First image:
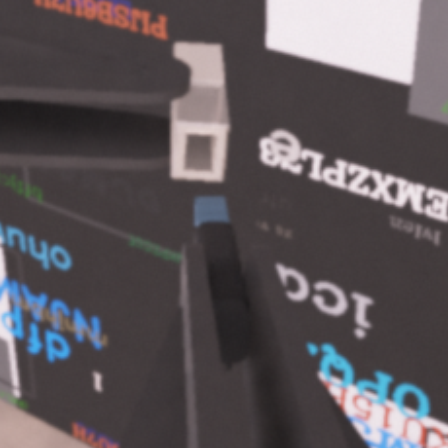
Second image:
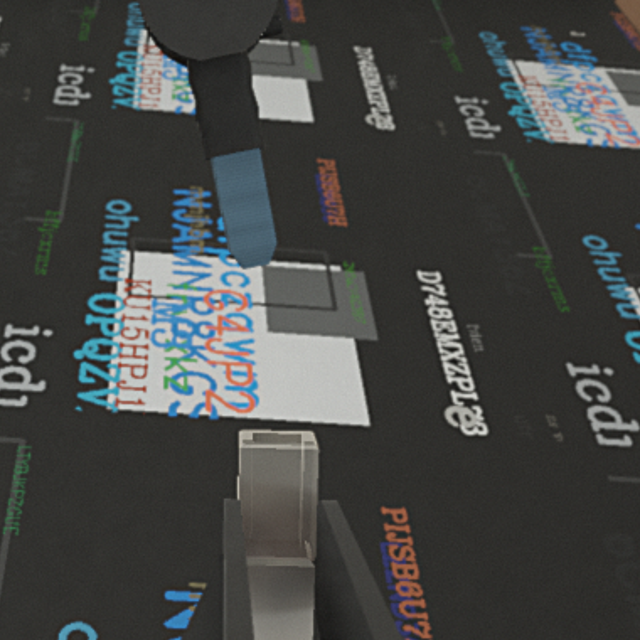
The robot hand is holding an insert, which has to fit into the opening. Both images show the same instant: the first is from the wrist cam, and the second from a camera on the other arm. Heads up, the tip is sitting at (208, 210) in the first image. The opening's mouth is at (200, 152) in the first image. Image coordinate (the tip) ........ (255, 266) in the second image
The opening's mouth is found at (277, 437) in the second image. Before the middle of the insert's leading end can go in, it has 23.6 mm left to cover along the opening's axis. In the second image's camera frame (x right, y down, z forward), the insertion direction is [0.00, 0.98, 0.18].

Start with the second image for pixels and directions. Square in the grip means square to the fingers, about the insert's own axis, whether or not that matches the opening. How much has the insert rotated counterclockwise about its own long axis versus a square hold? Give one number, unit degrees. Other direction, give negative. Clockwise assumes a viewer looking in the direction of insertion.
+3

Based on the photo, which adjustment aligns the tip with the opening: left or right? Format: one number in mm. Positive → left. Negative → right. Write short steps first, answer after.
Tip at (255, 266), opening at (277, 437)
Gap along the axis ≈ 23.6 mm
Pushed straight in, it lands at (252, 436)
Its miss has a component of 25.5 px left
Scale that way ≈ 7.24 px/mm
Offset = 25.5 / 7.24 = 3.5 mm
Final answer: -3.5

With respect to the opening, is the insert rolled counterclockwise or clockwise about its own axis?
counterclockwise
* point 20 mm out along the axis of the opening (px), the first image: (203, 218)
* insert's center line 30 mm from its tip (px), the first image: (221, 299)
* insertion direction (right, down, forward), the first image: [0.07, -0.44, 0.90]
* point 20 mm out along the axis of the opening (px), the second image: (281, 293)
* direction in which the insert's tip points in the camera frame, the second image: [0.20, 0.97, 0.17]
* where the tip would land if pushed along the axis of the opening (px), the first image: (204, 134)
